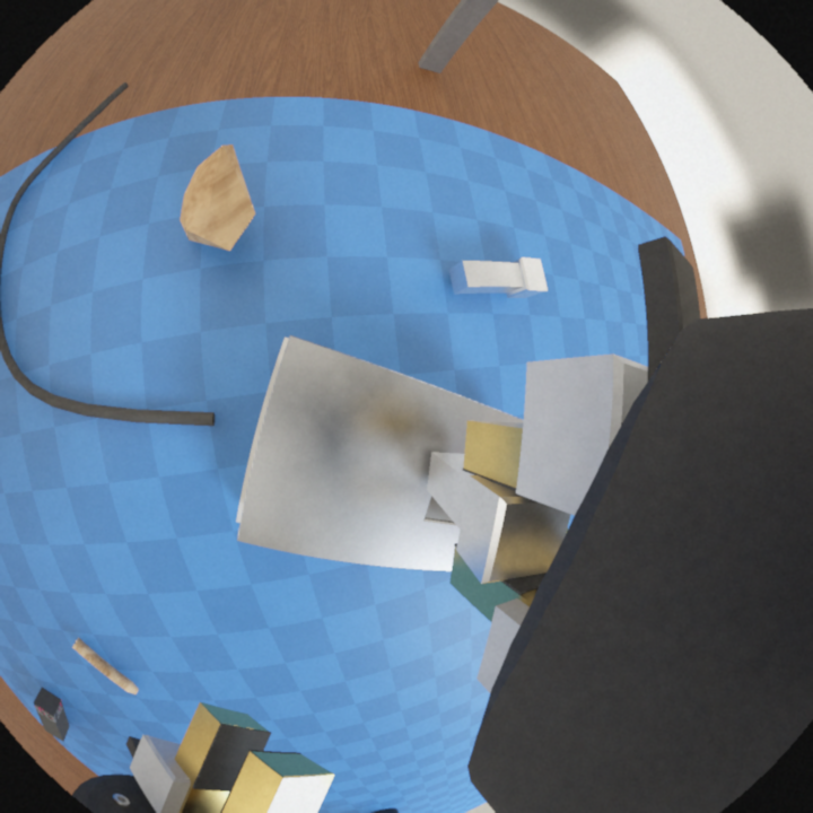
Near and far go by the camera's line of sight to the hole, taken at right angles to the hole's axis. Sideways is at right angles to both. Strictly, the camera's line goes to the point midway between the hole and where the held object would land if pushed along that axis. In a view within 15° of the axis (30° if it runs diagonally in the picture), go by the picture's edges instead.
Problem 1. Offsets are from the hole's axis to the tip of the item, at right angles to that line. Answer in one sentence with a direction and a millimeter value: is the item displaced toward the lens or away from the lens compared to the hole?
It is displaced 9.2 mm toward the lens.
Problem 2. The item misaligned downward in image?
No
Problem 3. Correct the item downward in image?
Yes
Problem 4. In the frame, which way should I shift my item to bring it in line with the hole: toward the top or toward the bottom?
bottom
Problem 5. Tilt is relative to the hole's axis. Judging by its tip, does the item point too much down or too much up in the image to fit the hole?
up
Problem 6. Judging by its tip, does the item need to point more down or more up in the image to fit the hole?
down
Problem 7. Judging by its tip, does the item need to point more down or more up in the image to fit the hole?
down
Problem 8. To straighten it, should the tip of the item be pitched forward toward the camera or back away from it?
The tip should be pitched forward toward the camera.
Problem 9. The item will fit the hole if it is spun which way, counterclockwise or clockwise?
clockwise
